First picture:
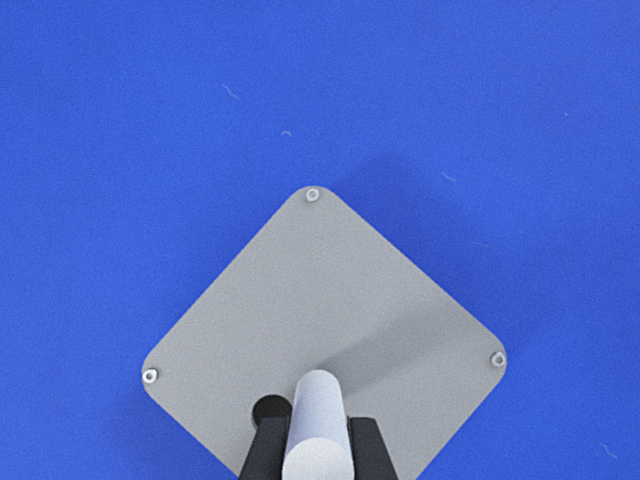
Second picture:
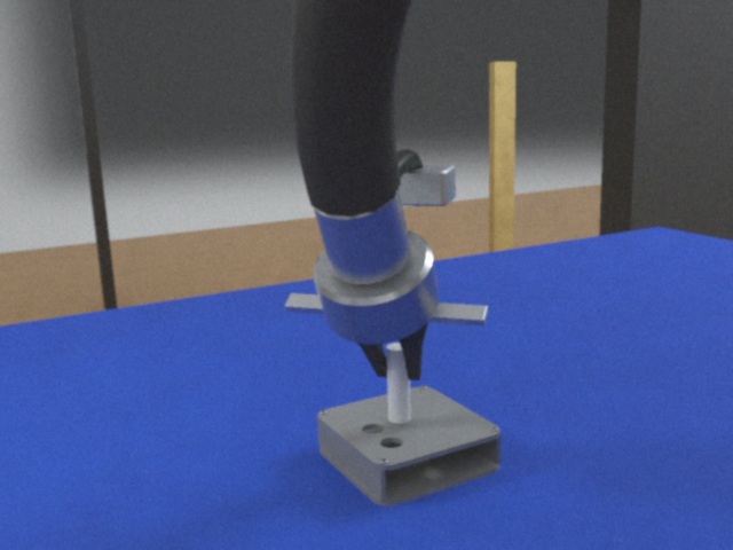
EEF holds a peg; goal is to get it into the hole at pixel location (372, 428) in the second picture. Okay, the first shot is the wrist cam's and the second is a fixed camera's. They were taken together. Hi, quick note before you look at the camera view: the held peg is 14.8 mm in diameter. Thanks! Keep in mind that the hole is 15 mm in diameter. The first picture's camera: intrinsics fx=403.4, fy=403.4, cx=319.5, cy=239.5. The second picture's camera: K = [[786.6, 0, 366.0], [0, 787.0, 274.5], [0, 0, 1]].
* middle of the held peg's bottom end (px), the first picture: (318, 392)
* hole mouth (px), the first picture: (272, 416)
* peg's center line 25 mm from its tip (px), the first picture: (318, 423)
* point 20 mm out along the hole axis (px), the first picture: (265, 443)
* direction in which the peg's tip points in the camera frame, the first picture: [0.00, 0.04, 1.00]
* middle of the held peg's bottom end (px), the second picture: (399, 418)
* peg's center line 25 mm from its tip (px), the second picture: (398, 383)
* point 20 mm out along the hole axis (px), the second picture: (371, 400)
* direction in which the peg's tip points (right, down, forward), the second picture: [0.03, 0.97, 0.24]
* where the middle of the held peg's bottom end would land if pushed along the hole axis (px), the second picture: (399, 425)
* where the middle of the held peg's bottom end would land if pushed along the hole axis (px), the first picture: (318, 387)
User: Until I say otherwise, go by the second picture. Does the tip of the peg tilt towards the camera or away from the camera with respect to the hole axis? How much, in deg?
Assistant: 0°
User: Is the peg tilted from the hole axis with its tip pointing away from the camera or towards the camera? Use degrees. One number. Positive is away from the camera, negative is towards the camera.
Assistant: 0
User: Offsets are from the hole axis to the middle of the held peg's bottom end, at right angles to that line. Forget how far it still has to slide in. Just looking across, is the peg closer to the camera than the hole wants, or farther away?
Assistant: farther away
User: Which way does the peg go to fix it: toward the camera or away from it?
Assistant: Toward the camera, 4 mm.
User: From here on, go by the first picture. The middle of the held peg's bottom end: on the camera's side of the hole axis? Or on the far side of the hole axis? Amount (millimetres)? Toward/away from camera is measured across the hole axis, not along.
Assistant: 12 mm to the camera's side
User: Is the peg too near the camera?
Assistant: Yes
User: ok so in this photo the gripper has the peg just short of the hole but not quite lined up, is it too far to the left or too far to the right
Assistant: too far to the right
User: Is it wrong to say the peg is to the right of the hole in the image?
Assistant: No
